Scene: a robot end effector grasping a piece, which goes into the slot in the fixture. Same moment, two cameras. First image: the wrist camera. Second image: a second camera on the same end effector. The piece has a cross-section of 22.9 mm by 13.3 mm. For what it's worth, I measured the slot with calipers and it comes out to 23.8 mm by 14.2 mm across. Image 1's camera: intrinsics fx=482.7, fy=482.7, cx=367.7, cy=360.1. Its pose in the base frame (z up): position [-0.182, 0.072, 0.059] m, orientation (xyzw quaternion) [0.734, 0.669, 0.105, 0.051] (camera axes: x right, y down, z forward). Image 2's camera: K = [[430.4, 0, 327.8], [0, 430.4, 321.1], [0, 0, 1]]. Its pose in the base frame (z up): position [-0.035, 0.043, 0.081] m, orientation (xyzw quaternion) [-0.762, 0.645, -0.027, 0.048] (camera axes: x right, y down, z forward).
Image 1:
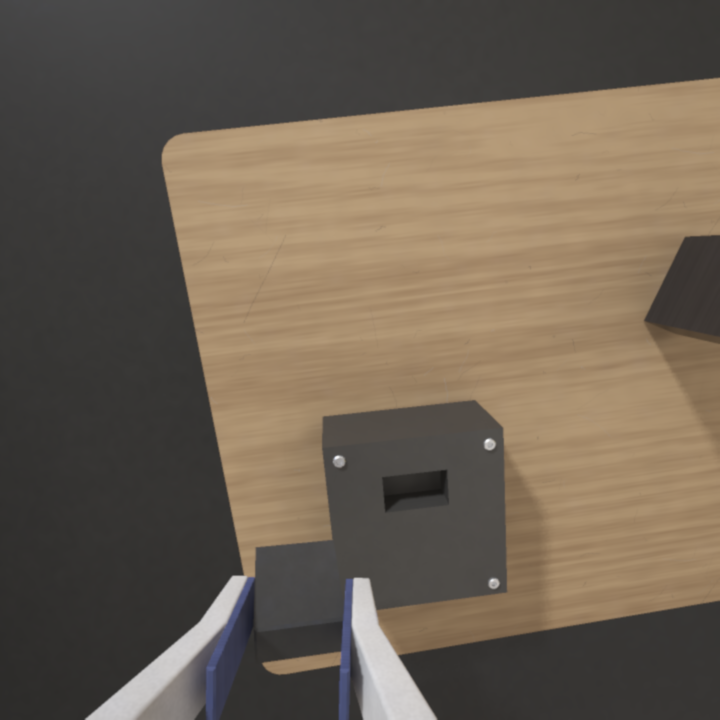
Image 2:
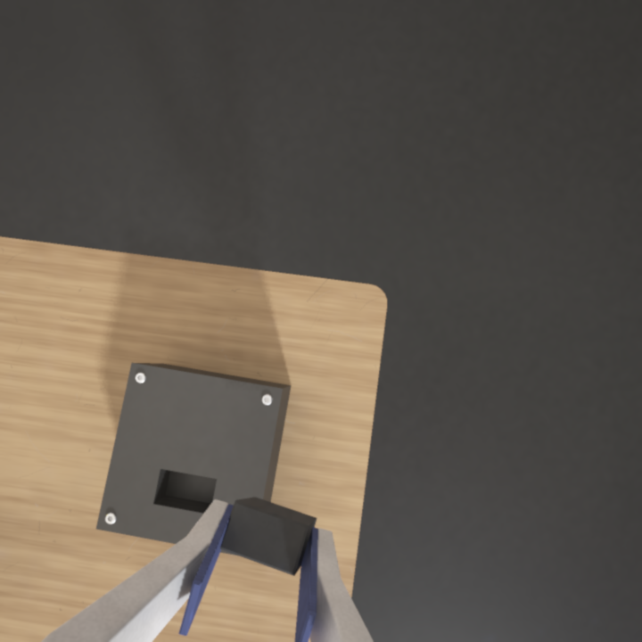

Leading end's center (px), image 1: (294, 558)
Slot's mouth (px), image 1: (416, 491)
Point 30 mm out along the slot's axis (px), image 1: (434, 538)
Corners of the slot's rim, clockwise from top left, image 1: (382, 477), (447, 469), (449, 505), (385, 512)
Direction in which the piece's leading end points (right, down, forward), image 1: [-0.19, -0.42, 0.89]
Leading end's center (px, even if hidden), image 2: (279, 527)
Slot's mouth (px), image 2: (185, 491)
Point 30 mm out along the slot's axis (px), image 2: (154, 516)
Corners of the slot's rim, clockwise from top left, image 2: (160, 468), (216, 478), (210, 514), (153, 504)
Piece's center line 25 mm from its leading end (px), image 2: (265, 536)
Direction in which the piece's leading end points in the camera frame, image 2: [0.07, 0.34, 0.94]
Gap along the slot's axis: 26.7 mm
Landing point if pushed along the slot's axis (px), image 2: (288, 503)
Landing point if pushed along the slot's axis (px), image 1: (299, 512)

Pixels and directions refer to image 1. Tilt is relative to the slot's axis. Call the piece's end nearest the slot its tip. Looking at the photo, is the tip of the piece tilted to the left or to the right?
To the left.

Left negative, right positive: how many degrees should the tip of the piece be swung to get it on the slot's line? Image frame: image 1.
5°

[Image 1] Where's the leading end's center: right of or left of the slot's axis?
Left

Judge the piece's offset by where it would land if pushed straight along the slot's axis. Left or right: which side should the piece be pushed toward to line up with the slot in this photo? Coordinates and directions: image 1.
right

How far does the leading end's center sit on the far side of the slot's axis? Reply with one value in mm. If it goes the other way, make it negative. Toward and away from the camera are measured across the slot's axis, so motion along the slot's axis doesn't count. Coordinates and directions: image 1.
+1.6

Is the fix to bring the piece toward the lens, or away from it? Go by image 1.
Toward the lens, 1.6 mm.

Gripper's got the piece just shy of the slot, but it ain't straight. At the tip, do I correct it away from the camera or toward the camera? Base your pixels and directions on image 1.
Away

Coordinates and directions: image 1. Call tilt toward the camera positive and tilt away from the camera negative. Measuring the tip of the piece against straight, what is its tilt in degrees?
+14°

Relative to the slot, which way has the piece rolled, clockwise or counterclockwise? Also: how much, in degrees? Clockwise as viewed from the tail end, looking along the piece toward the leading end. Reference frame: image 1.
Clockwise, 7°

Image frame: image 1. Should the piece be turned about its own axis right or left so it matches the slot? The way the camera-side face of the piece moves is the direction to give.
Left

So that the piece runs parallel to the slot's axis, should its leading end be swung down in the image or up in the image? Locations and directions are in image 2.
Up
